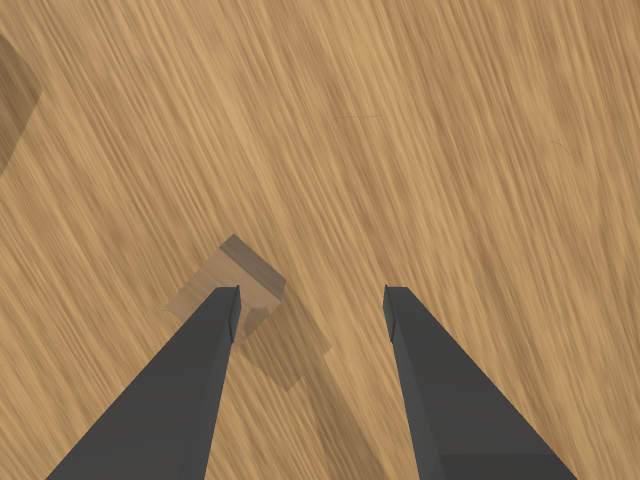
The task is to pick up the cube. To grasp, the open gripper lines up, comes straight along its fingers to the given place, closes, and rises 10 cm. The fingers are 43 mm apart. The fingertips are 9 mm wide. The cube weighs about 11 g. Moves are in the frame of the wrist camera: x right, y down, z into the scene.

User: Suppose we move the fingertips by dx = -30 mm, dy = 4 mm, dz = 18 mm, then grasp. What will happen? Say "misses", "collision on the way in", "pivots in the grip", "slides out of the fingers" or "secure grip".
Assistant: secure grip
